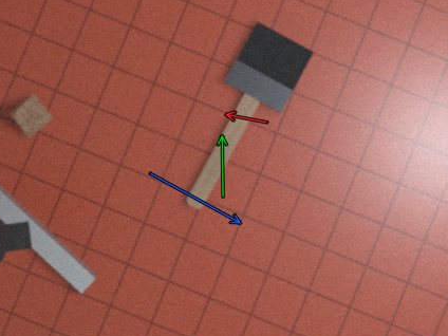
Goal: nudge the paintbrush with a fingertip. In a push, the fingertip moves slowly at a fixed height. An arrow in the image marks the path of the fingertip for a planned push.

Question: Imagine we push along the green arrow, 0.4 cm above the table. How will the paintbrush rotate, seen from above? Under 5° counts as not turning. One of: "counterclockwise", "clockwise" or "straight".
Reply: clockwise
